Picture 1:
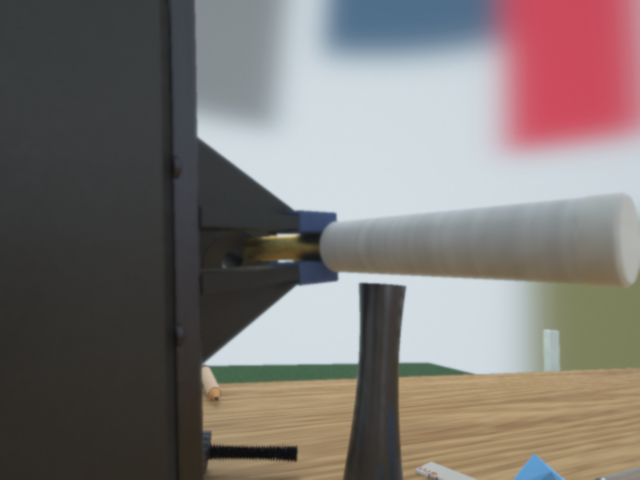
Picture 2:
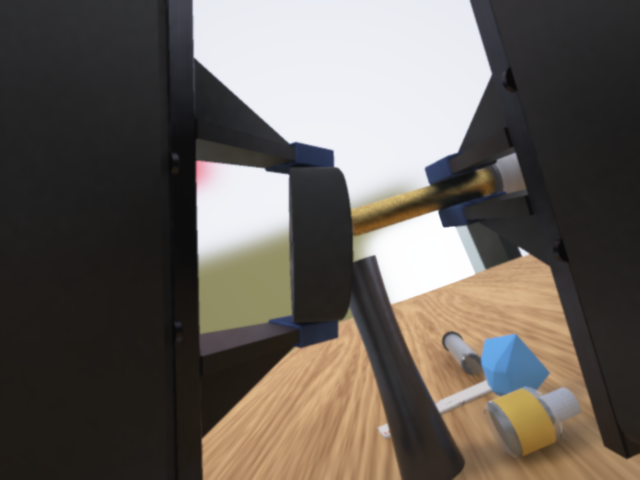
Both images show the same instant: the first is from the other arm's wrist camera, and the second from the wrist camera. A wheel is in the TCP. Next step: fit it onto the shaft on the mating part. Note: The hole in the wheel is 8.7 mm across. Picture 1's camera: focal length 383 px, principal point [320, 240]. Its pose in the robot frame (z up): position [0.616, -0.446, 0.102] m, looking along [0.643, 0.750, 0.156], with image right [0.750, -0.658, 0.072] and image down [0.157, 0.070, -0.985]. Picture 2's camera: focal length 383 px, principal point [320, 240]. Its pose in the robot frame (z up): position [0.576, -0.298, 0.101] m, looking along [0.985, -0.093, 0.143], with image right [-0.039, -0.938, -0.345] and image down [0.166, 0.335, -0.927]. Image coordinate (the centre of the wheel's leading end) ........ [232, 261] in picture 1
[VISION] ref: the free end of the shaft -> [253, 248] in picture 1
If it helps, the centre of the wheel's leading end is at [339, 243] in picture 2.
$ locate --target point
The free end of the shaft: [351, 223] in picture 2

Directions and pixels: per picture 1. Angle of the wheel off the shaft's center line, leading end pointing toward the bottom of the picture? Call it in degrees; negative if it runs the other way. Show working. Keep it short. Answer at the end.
Leading end at [232, 261]
10 mm back along its center line: [220, 254]
If it were straight, that would be at [220, 261]
The difference has a component of 6.9 px toward the top of the picture
At about 2.5 px/mm, that's 6.9 / 2.5 = 2.8 mm
Its rear end leans asin(2.8 / 10) = 16° that way, so its leading end points toward the bottom of the picture
Final answer: 16
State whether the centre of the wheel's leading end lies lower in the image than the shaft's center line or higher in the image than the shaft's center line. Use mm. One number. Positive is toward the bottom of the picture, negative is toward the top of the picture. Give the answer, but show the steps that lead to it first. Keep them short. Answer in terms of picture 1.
Leading end at [232, 261], shaft at [253, 248]
Gap along the axis ≈ 6.0 mm
Pushed straight on, it lands at [240, 261]
Its miss has a component of 12.7 px toward the bottom of the picture
Scale that way ≈ 2.68 px/mm
Offset = 12.7 / 2.68 = 4.7 mm
Final answer: 4.7
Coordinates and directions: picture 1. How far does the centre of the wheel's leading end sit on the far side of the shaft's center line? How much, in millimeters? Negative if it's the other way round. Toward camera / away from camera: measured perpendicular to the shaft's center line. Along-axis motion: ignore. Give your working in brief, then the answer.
Picture 1: leading end at [232, 261], shaft at [253, 248]
Picture 2: leading end at [339, 243], shaft at [351, 223]
Let g be the gap along the axis, d the offset away from picture 1's camera, and s the offset downward in picture 1
s ≈ 4.8 mm
In picture 1 it looks 7.9 mm out along the axis: 0.52 g - 0.86 d + 0.03 s = 7.9
In picture 2 it looks 4.9 mm out along the axis: 0.98 g + 0.18 d - 0.01 s = 4.9
Solving: g = 6.0 mm, d = -5.4 mm
Final answer: -5.4
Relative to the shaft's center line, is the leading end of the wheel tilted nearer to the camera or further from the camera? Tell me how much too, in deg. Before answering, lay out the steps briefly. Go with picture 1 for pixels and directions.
Leading end at [232, 261]
10 mm back along its center line: [220, 254]
If it were straight, that would be at [220, 261]
The difference has a component of 0.5 px nearer to the camera
At about 2.31 px/mm, that's 0.5 / 2.31 = 0.2 mm
Its rear end leans asin(0.2 / 10) = 1° that way, so its leading end points further from the camera
Final answer: further, 1°
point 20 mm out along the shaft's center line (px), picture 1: [228, 249]
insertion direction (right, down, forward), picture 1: [0.65, -0.03, -0.76]
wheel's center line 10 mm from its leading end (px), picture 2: [305, 244]
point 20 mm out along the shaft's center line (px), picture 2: [289, 243]
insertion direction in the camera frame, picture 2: [0.95, -0.30, 0.09]
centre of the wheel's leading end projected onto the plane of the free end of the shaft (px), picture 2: [358, 237]
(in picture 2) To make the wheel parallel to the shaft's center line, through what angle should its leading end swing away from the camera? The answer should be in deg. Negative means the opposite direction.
-1
